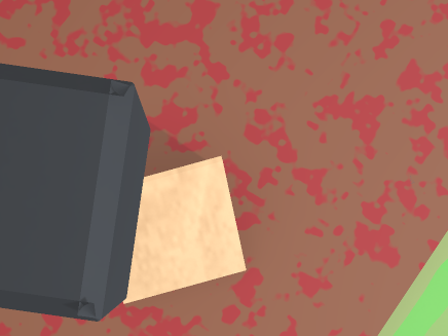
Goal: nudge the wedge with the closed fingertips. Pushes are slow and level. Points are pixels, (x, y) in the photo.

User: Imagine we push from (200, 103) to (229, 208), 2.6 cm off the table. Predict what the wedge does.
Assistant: It slides, and turns clockwise by about 35° (seen from above).

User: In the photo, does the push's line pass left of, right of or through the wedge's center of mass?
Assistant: Right of it

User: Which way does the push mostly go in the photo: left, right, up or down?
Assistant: down
